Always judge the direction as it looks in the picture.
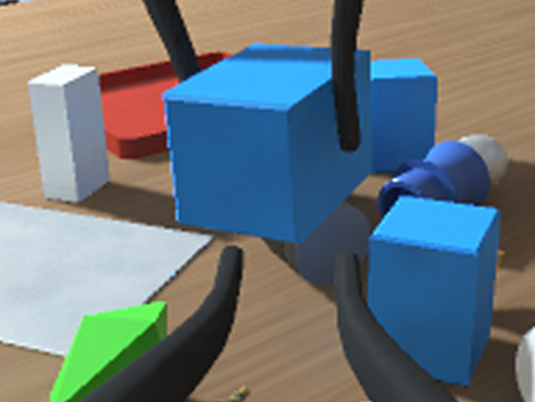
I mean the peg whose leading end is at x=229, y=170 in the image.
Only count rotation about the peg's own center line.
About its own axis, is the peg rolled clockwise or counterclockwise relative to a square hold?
clockwise

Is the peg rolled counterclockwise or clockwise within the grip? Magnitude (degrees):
clockwise, 17 degrees
